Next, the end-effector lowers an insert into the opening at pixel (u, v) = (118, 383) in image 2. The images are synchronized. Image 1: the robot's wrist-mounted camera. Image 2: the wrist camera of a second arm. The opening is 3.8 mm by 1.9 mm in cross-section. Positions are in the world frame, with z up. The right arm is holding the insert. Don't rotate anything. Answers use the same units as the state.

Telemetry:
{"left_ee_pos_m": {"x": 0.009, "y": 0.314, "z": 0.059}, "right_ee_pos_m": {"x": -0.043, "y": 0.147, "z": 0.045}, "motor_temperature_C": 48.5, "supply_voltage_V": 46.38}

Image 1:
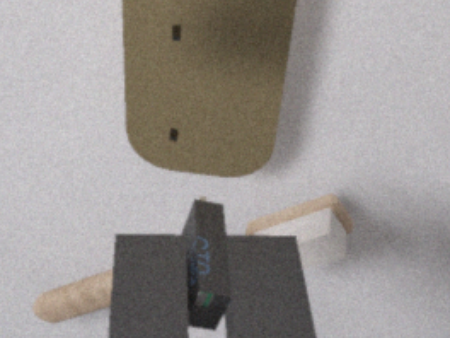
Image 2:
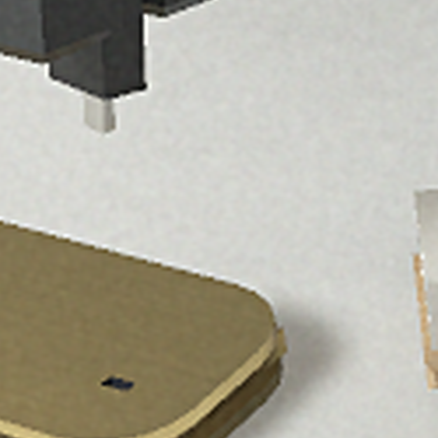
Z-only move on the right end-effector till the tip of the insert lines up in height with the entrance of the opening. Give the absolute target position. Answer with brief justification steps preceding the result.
Now at {"x": -0.043, "y": 0.147, "z": 0.045}
Move by {"x": 0.000, "y": 0.000, "z": -0.026}
x: -0.043 + 0.000 = -0.043
y: 0.147 + 0.000 = 0.147
z: 0.045 - 0.026 = 0.019
So: {"x": -0.043, "y": 0.147, "z": 0.019}
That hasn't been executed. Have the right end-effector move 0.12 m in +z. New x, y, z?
{"x": -0.043, "y": 0.147, "z": 0.165}
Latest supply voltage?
46.38 V
